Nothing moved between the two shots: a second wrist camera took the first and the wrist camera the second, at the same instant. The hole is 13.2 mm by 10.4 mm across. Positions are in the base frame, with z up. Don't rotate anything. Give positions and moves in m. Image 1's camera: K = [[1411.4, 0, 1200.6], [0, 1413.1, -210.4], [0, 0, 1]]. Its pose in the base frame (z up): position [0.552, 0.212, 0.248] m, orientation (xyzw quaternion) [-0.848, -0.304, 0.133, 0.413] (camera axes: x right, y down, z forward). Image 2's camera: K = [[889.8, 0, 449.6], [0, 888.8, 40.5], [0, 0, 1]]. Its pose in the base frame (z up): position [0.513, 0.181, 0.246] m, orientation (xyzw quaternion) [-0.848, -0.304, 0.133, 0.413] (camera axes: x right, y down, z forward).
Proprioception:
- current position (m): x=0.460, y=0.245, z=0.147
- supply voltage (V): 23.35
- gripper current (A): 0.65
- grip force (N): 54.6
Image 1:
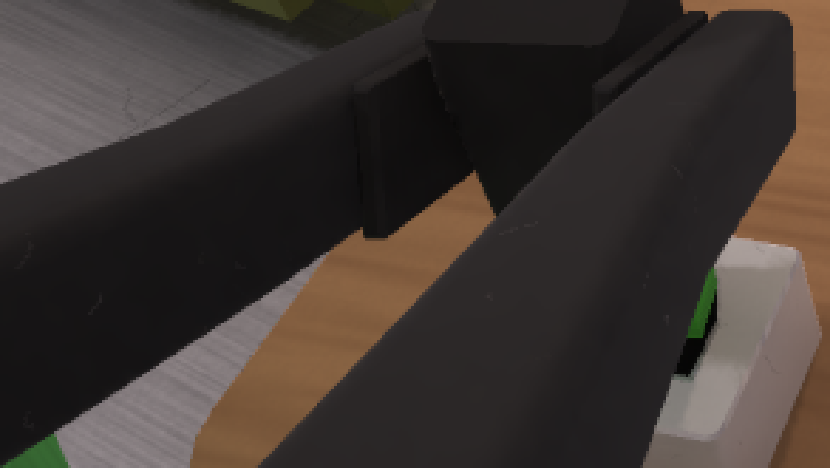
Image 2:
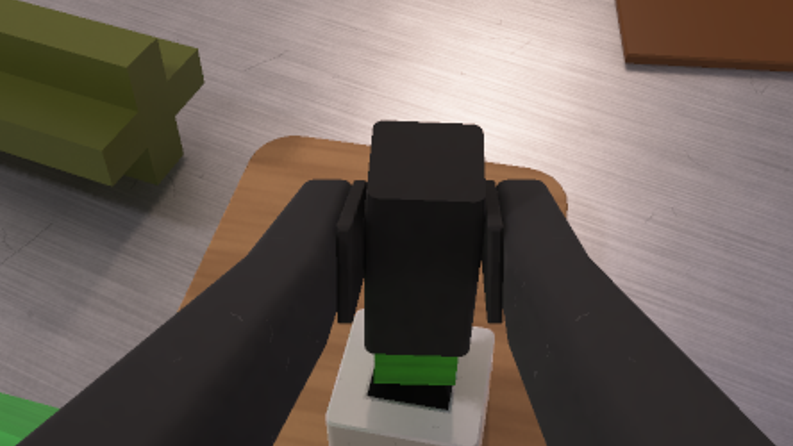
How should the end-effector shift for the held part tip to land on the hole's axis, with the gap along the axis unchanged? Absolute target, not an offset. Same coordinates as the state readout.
x=0.461, y=0.244, z=0.147
